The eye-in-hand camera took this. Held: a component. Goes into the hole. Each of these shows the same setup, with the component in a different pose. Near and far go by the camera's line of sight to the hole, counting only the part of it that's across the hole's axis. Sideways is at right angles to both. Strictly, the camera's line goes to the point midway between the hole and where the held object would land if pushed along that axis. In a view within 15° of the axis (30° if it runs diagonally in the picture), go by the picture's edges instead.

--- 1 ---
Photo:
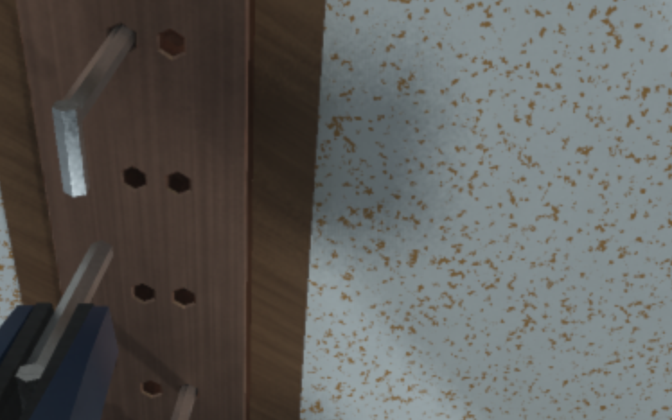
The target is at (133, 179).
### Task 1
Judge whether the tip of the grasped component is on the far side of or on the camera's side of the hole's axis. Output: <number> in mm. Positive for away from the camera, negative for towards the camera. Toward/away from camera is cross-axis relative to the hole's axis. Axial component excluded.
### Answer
-2.3
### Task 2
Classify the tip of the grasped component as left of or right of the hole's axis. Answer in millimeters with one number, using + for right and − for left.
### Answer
0.5
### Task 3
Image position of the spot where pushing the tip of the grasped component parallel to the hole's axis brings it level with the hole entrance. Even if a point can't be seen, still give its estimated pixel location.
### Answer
(141, 170)
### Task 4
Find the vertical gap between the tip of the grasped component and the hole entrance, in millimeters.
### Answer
24.1

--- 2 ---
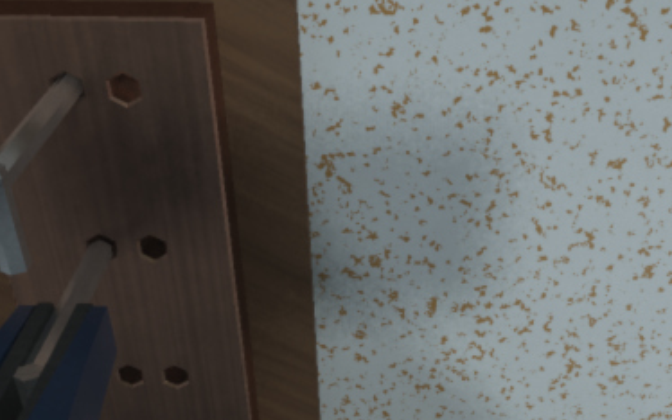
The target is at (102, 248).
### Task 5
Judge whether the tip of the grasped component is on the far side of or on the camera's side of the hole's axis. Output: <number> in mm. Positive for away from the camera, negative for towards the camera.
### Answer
0.0
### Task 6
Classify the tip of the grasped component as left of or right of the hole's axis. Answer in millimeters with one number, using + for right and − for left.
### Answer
0.0
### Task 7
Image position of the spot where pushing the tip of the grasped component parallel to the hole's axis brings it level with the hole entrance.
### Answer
(102, 248)
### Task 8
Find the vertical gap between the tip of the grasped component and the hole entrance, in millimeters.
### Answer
0.2

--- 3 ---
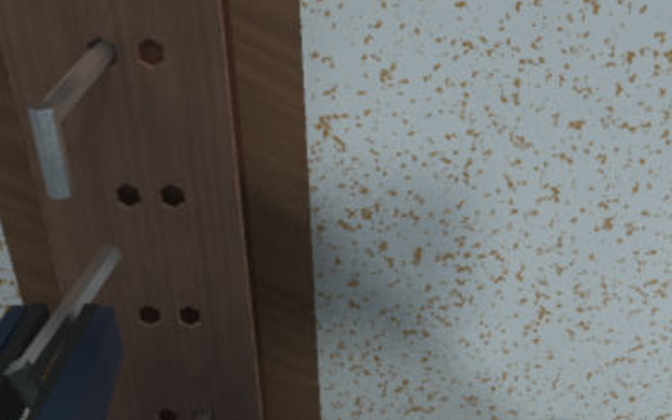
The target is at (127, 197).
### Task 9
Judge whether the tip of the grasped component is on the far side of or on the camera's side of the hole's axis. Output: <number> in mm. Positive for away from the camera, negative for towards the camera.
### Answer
-3.4
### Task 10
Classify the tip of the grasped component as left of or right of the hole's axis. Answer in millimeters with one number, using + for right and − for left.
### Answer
1.9
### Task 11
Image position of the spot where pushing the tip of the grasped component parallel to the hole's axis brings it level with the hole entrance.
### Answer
(145, 188)
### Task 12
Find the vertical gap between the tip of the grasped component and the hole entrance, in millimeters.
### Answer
22.7

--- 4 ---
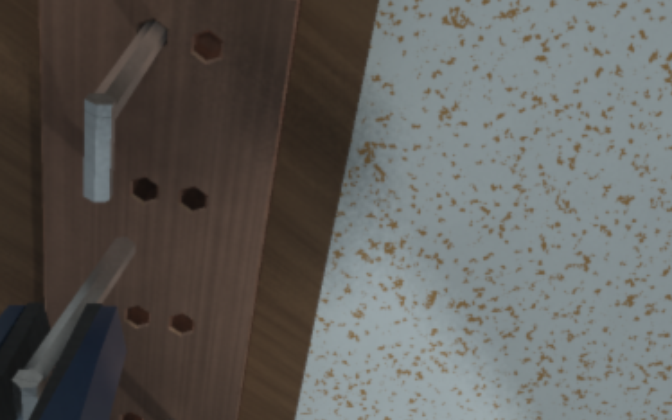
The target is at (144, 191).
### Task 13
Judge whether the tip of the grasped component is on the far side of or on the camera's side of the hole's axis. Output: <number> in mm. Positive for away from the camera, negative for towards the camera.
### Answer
3.5
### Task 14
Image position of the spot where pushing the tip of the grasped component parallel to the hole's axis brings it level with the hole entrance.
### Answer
(142, 210)
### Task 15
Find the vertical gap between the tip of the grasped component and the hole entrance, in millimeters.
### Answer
10.7

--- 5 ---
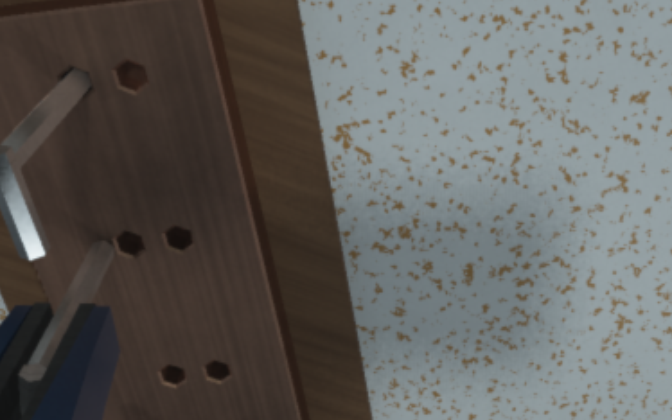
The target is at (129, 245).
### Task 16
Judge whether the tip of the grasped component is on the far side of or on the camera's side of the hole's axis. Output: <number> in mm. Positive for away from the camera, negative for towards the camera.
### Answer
2.5
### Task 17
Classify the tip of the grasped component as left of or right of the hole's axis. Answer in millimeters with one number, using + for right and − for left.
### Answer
-2.9
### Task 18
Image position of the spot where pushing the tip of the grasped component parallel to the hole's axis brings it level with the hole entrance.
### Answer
(104, 247)
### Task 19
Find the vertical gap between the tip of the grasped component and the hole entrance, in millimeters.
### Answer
0.5

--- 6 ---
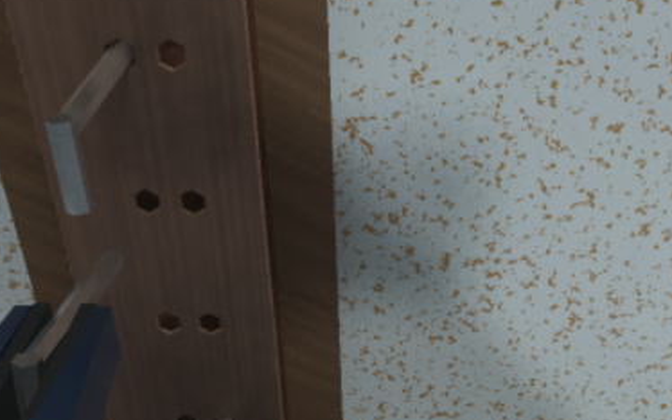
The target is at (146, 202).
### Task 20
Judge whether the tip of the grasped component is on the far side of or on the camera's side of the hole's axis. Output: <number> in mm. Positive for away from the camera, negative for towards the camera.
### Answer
1.2
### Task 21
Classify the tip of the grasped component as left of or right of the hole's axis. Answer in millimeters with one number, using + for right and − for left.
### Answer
-0.7
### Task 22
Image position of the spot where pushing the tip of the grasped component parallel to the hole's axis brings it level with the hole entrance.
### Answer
(140, 206)
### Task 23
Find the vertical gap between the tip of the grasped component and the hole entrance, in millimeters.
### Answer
16.6

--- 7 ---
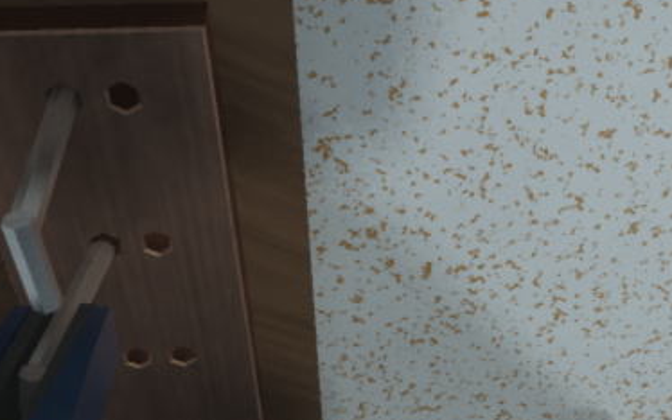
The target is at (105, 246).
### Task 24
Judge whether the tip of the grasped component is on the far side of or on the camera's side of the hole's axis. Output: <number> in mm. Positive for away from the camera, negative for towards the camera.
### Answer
0.3
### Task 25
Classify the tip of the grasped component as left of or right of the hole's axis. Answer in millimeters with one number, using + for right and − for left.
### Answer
-0.2
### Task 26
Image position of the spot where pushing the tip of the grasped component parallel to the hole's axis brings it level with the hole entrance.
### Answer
(104, 247)
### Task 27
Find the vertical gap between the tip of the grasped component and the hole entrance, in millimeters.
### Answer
0.4
